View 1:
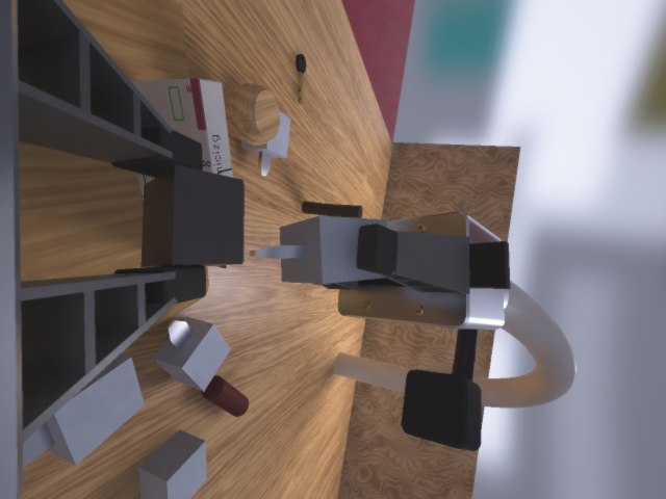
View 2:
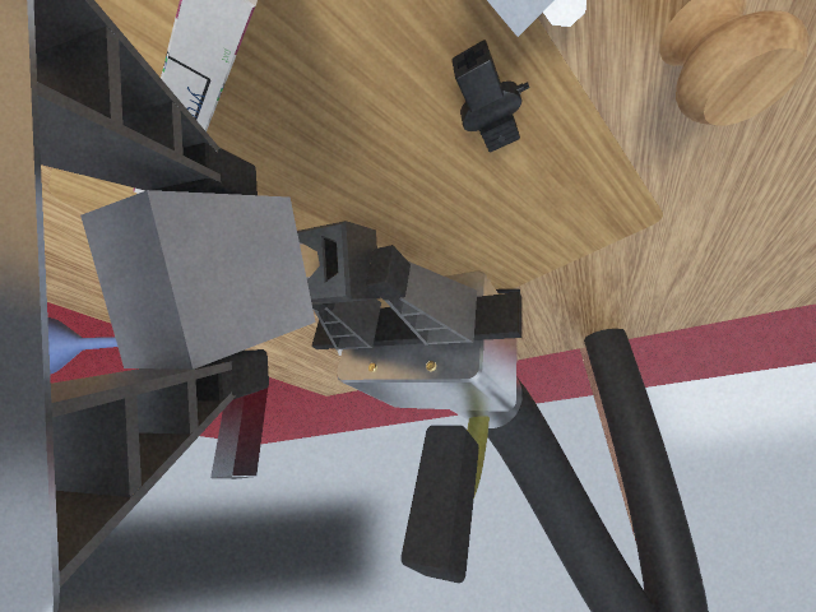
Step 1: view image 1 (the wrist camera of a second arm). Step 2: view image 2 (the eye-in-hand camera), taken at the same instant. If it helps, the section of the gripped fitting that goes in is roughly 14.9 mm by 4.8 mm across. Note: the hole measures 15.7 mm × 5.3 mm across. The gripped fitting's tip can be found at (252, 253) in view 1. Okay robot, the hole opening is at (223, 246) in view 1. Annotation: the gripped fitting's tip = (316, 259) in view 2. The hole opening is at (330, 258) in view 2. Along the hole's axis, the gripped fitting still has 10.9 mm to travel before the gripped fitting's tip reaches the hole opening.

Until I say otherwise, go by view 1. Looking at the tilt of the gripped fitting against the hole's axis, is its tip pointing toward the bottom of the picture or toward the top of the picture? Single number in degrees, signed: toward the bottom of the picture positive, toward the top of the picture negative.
3
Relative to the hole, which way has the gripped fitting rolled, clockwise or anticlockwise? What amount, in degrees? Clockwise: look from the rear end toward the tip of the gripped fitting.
0°
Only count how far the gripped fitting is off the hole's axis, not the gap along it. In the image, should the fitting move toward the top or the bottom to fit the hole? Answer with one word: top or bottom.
top
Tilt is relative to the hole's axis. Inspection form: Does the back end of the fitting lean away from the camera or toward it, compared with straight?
The back end leans 11° toward the camera.
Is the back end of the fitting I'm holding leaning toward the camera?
Yes.
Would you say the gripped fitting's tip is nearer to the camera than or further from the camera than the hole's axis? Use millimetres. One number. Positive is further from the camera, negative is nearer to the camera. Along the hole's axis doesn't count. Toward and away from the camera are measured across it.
-1.8
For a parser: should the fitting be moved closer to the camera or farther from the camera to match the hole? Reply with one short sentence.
It should be moved farther from the camera.
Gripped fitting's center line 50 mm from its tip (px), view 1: (353, 250)
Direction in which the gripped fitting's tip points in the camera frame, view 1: [-0.81, 0.00, -0.59]
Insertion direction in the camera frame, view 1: [-0.68, -0.05, -0.73]
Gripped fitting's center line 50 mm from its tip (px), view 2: (163, 284)
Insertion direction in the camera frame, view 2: [0.43, 0.00, 0.90]
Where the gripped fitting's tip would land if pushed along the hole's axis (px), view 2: (336, 261)
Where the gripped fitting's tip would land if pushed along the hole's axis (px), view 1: (225, 252)
